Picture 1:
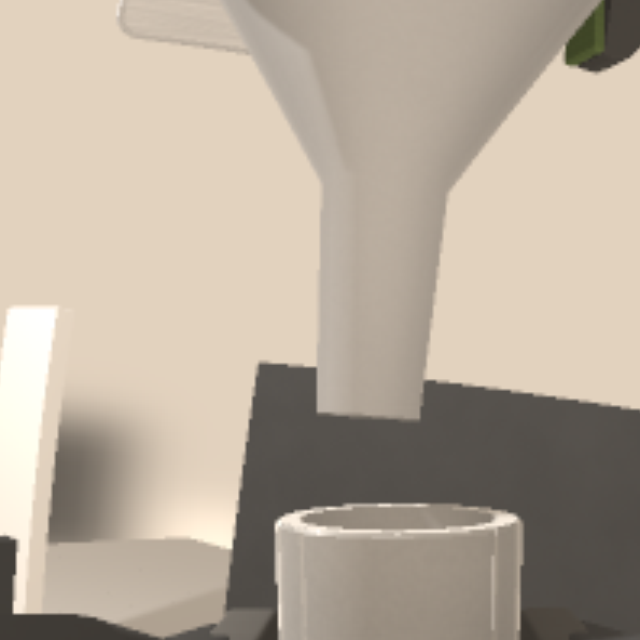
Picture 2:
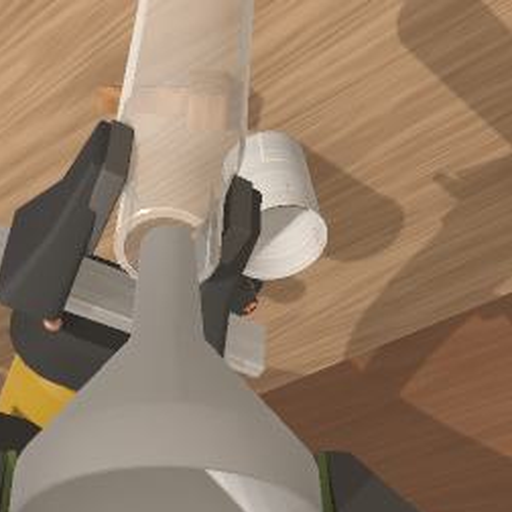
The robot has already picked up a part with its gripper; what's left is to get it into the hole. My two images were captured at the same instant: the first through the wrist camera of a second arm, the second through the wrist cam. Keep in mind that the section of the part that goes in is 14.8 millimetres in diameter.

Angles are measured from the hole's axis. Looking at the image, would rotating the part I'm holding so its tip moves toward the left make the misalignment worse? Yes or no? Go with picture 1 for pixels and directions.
Yes
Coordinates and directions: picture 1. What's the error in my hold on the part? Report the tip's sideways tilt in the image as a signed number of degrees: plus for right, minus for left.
-4.4°
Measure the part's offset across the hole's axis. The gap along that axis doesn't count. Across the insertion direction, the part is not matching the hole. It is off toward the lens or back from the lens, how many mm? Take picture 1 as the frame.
Back from the lens, 11 mm.
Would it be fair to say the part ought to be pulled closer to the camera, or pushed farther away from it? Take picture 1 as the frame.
pulled
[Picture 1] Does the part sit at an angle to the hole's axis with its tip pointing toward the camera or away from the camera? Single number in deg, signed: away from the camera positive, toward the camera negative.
-1.8
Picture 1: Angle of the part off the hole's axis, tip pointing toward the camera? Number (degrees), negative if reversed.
1.8
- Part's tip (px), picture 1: [367, 416]
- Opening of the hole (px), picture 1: [398, 516]
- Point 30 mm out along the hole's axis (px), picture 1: [397, 227]
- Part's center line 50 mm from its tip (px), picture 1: [398, 20]
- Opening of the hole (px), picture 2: [166, 252]
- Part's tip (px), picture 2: [167, 247]
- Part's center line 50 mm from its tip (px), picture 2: [166, 445]
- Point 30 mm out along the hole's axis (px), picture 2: [154, 352]
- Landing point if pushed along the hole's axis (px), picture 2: [171, 214]
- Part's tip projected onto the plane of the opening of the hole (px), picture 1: [368, 505]
